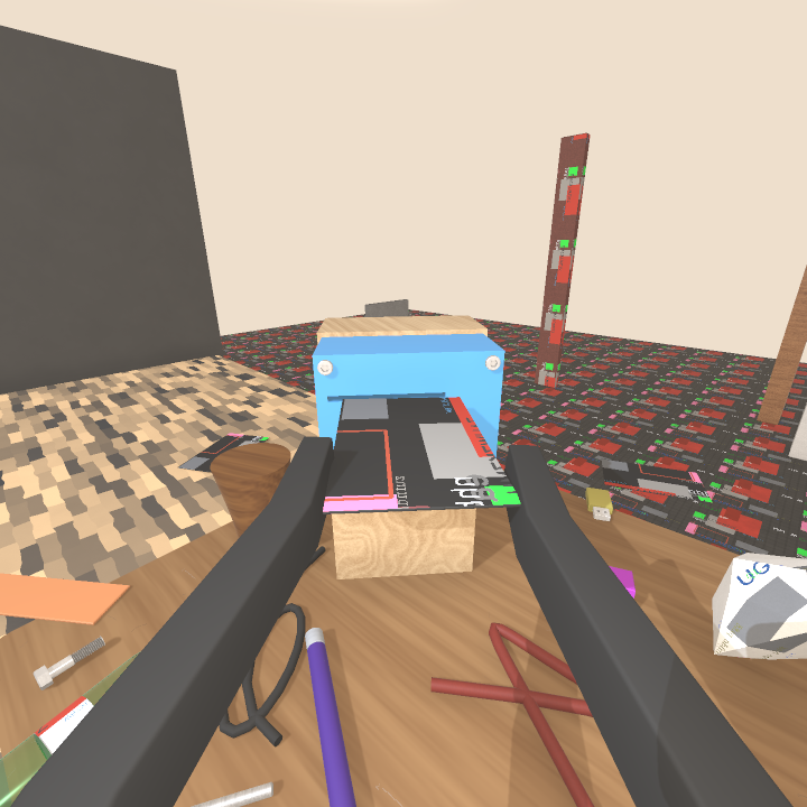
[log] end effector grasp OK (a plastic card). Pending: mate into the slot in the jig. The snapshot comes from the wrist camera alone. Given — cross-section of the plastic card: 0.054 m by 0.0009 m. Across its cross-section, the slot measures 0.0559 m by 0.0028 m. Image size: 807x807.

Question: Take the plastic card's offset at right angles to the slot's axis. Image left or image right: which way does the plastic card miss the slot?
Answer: Image right

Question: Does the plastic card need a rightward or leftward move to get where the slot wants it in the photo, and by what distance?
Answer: Leftward, 6.7 mm

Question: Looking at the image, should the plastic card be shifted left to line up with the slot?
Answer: Yes
